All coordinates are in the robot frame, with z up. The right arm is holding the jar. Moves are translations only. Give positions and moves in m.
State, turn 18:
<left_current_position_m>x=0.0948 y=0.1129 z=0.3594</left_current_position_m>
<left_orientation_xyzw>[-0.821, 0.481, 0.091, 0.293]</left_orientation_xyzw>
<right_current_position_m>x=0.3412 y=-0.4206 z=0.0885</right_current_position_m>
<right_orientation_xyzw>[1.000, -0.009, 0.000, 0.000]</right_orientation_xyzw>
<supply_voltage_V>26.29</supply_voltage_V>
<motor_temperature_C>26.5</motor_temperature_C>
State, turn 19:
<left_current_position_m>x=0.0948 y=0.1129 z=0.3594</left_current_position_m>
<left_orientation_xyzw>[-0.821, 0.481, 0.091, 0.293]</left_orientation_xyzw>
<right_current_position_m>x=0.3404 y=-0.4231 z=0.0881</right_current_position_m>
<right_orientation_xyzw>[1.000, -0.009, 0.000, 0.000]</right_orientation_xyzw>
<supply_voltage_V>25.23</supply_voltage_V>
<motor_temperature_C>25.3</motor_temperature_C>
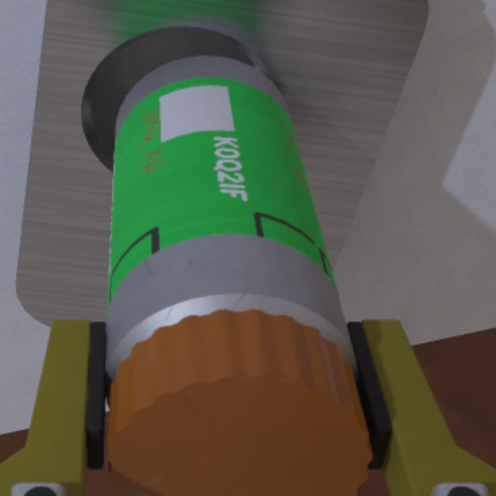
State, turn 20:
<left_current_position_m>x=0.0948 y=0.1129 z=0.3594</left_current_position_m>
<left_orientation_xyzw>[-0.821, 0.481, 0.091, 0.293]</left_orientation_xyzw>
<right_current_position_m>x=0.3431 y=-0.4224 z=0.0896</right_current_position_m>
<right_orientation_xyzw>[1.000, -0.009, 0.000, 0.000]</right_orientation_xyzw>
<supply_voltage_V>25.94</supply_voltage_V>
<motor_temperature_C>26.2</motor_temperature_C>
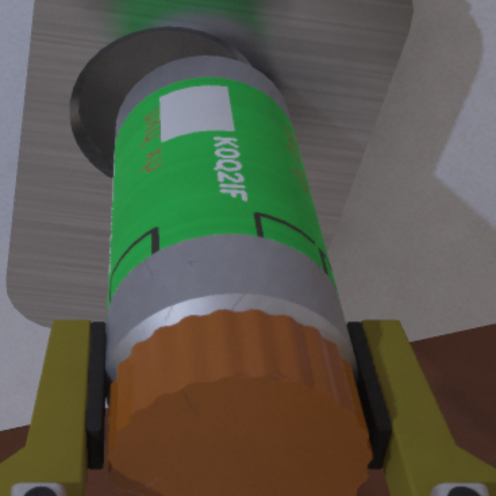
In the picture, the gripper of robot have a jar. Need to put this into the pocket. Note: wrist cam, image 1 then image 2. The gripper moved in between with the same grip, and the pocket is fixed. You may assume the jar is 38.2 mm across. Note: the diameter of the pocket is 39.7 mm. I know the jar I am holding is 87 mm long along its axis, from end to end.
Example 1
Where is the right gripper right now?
x=0.3431 y=-0.4224 z=0.0896
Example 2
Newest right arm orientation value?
[1.000, -0.009, 0.000, 0.000]
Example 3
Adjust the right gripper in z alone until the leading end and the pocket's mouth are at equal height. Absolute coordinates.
x=0.3431 y=-0.4224 z=0.0858
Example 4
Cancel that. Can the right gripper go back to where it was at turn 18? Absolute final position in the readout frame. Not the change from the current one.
x=0.3412 y=-0.4206 z=0.0885
